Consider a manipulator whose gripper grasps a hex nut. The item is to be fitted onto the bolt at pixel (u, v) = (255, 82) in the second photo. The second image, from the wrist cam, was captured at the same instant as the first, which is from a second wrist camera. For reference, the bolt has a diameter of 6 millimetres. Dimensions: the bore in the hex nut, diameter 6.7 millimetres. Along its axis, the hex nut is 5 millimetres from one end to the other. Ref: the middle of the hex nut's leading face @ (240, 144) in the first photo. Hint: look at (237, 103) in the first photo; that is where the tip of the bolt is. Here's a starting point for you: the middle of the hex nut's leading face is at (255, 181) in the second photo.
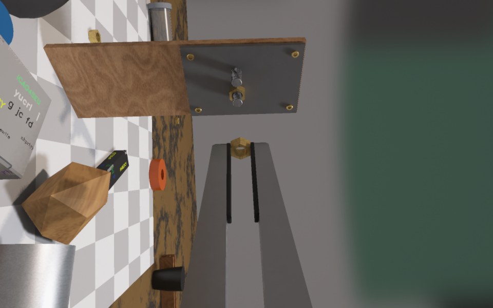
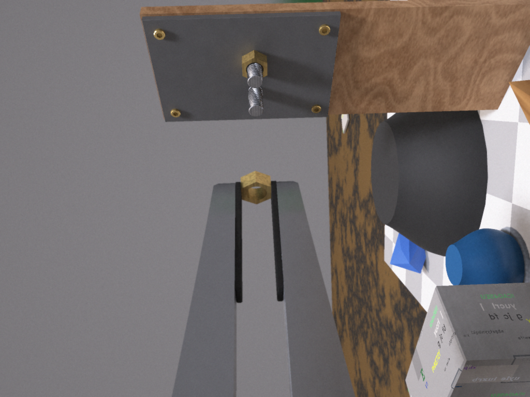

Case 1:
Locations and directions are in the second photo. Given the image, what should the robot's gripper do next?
Move the hex nut 1.1 mm to the right and 6.4 mm toward the viewer. Then guide it straight on.
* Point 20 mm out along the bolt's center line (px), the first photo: (238, 124)
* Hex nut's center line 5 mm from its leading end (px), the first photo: (240, 151)
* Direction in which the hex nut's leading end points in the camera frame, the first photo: [-0.01, -0.73, 0.68]
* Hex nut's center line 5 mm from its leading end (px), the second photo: (256, 193)
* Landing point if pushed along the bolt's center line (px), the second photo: (252, 95)
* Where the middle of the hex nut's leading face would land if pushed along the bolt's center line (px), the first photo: (238, 94)
